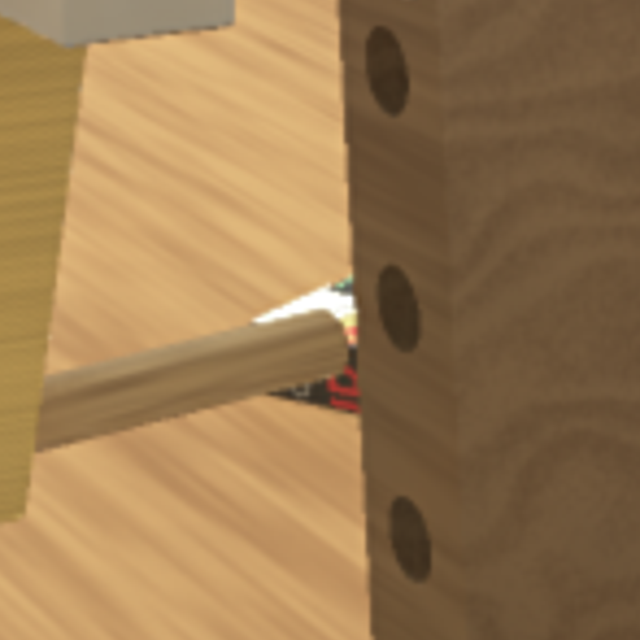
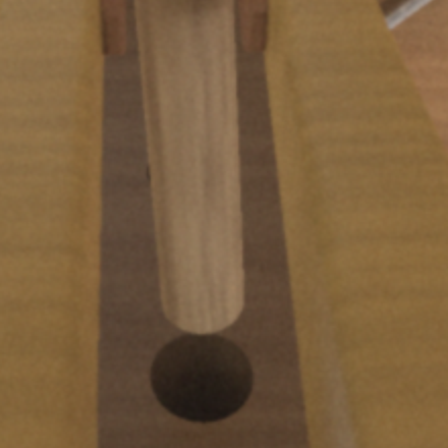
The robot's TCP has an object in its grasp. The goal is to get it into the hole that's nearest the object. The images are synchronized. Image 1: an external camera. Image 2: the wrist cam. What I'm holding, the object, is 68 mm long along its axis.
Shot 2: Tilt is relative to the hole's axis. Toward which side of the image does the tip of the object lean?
Right

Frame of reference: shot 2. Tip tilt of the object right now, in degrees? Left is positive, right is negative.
-4°

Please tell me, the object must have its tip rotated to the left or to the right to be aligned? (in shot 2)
To the left.

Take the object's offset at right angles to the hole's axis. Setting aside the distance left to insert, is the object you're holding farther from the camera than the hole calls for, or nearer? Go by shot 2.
Farther
